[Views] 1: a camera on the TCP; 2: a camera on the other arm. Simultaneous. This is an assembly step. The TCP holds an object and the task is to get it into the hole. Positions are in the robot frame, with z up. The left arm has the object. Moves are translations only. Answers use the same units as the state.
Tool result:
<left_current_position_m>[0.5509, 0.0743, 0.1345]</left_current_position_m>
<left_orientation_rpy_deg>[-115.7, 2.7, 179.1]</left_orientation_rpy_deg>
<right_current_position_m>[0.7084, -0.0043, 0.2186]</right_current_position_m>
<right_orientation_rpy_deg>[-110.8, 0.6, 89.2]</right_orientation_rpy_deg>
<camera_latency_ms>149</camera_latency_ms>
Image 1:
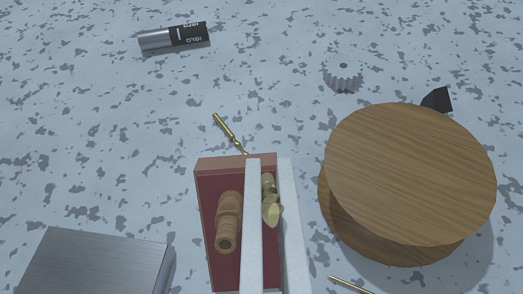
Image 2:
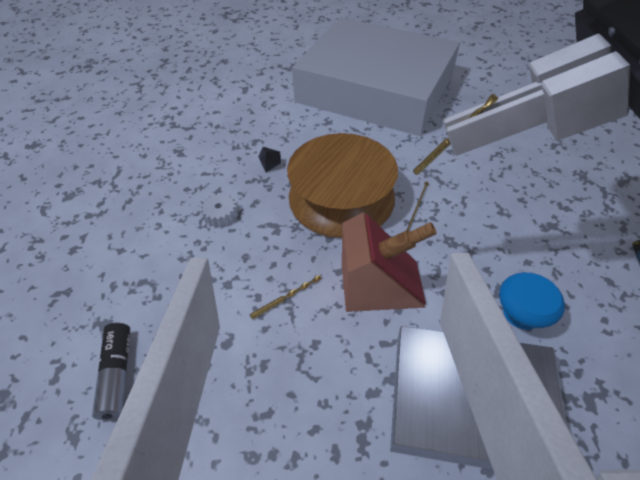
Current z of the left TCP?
0.1345 m
